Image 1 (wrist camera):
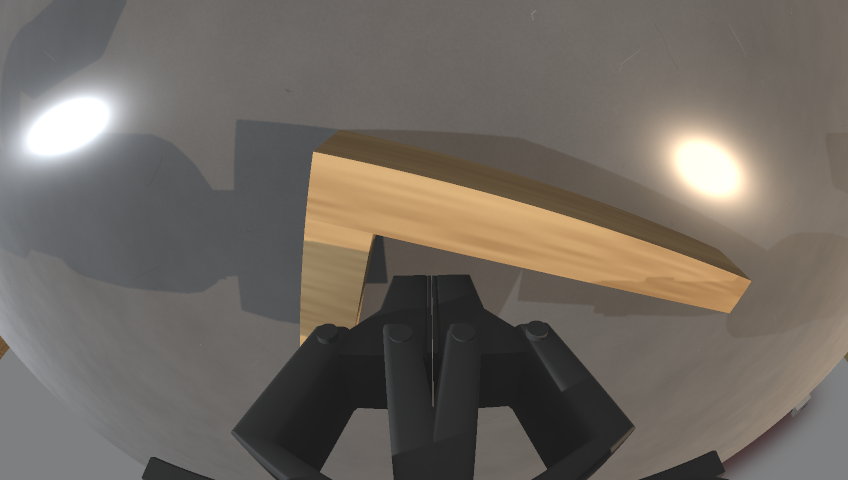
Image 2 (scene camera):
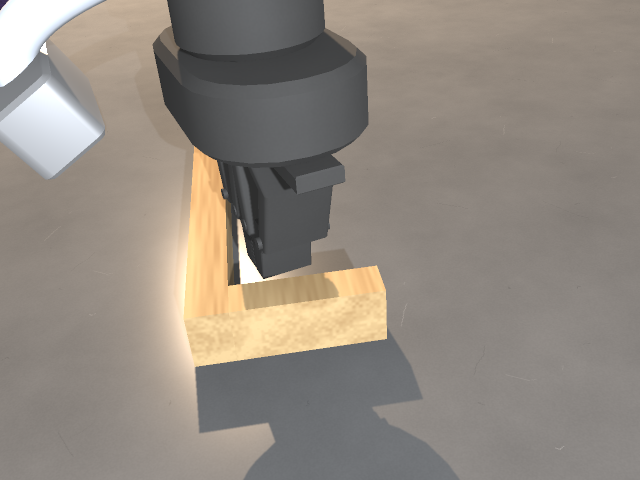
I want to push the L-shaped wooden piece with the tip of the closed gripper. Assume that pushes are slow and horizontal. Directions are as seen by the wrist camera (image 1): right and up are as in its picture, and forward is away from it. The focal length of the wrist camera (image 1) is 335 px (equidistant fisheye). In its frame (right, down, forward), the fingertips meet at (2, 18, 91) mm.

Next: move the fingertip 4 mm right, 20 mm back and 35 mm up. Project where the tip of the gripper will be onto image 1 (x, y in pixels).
(452, 161)

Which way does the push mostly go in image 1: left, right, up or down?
up

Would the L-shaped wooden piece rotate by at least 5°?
Yes

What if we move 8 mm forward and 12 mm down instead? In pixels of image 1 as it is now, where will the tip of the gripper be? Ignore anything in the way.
(431, 337)

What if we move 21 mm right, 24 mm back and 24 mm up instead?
(533, 213)

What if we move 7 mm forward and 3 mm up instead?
(431, 290)
